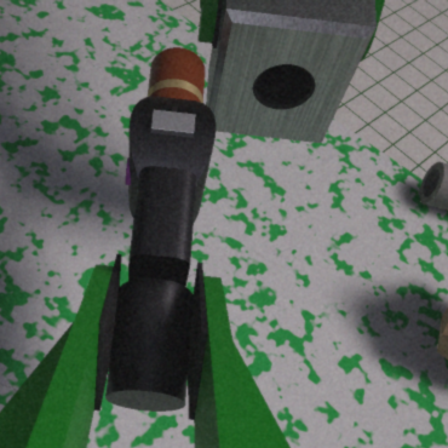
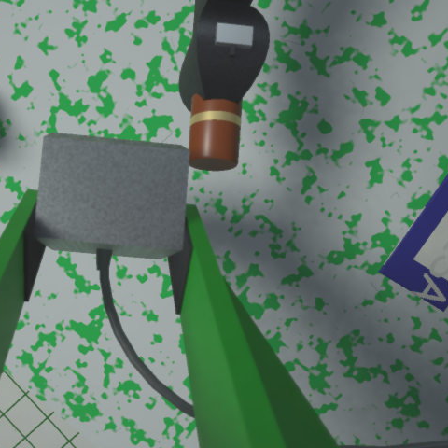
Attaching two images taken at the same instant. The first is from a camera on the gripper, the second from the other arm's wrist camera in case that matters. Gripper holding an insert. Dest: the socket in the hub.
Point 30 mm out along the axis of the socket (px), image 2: [121, 59]
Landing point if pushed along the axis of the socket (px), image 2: [212, 165]
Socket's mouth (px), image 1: [283, 87]
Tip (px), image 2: [212, 164]
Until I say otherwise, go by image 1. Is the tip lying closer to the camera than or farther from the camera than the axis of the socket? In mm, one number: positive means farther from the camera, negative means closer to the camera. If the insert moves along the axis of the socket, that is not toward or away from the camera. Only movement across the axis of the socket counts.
-6
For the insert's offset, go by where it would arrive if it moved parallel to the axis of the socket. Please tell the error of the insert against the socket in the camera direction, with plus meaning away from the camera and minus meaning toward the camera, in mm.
-6 mm
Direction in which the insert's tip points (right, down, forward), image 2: [-0.08, 0.99, -0.07]
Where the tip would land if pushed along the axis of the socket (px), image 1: [178, 67]
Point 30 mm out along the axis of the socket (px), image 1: [282, 181]
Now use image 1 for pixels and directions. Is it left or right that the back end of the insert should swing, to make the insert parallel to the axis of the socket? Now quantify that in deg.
0 deg
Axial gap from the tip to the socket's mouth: 0 mm
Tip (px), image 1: [178, 68]
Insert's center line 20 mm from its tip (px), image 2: [217, 97]
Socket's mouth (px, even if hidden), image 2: [112, 158]
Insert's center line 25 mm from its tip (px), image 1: [170, 146]
